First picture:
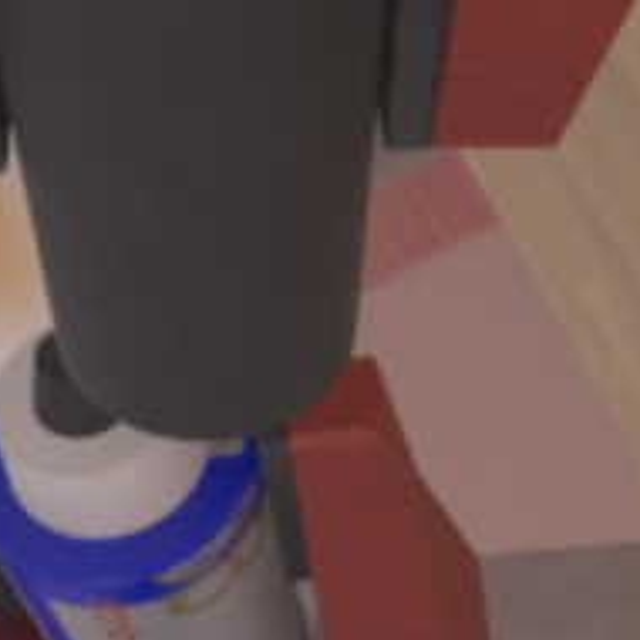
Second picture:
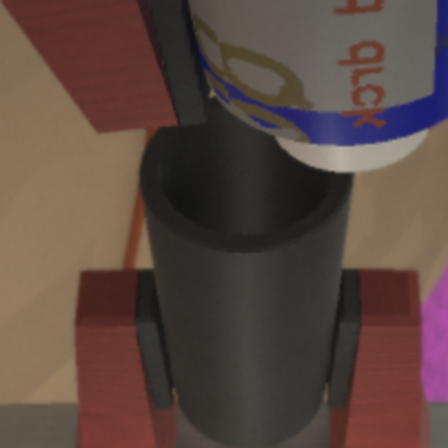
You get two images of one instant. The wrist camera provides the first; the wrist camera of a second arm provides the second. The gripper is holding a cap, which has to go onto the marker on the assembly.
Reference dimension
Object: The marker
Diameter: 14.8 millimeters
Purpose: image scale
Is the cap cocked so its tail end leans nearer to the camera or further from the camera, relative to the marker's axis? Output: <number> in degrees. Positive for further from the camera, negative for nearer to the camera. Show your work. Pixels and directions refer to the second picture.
Leading end at (246, 164)
30 mm back along its center line: (249, 333)
If it were straight, that would be at (279, 333)
The difference has a component of 3.9 px further from the camera
At about 7.37 px/mm, that's 3.9 / 7.37 = 0.5 mm
Its tail end leans asin(0.5 / 30) = 1° that way, so its leading end points nearer to the camera
Answer: 1

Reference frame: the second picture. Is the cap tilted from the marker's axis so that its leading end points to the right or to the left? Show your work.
Leading end at (246, 164)
30 mm back along its center line: (249, 333)
If it were straight, that would be at (279, 333)
The difference has a component of 30.0 px to the left
At about 8.67 px/mm, that's 30.0 / 8.67 = 3.5 mm
Its tail end leans asin(3.5 / 30) = 7° that way, so its leading end points to the right
Answer: Right
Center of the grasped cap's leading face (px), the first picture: (206, 318)
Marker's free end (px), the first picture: (66, 352)
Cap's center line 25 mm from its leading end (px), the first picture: (188, 28)
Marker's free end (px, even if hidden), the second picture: (352, 151)
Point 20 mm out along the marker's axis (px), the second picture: (358, 277)
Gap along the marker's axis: 1.2 mm
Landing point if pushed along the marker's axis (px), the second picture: (244, 155)
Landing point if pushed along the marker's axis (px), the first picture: (209, 329)
